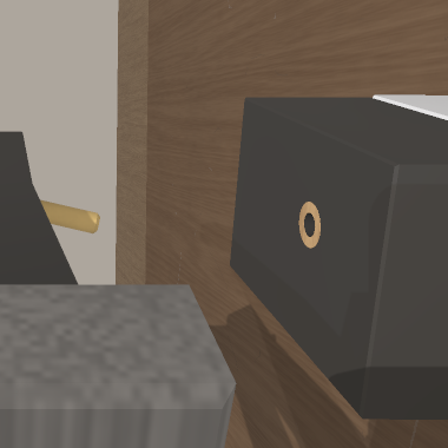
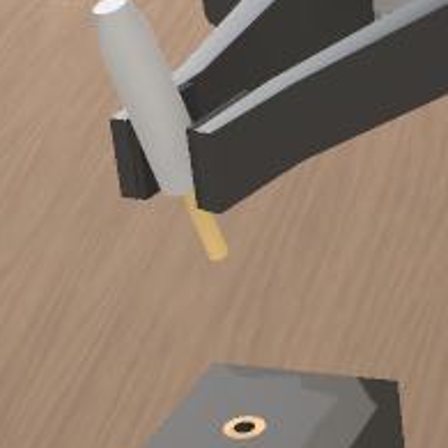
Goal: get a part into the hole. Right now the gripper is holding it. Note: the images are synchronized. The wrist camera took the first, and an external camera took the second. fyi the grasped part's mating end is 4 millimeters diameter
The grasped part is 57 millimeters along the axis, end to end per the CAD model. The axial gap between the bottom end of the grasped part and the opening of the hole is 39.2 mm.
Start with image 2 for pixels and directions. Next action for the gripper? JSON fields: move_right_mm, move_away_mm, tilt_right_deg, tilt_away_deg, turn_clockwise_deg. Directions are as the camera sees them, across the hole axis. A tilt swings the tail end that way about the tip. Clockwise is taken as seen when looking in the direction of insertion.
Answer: {"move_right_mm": 0.0, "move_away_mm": 0.6, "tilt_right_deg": 14, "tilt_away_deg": 4, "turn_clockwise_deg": 0}
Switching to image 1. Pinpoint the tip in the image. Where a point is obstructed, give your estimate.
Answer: (98,224)
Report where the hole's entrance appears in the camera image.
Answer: (309,224)
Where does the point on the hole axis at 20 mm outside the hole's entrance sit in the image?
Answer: (202,224)
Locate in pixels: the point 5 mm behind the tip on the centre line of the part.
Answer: (72,218)
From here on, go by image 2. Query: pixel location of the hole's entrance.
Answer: (244,427)
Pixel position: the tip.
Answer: (220,256)
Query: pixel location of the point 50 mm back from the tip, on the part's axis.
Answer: (124,37)
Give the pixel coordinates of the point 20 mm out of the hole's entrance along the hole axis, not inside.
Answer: (232,341)
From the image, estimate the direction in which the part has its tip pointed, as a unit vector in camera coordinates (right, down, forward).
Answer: [0.30, 0.80, 0.51]
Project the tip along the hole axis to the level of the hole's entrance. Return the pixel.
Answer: (244,428)
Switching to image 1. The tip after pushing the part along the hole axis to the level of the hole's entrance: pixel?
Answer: (308,224)
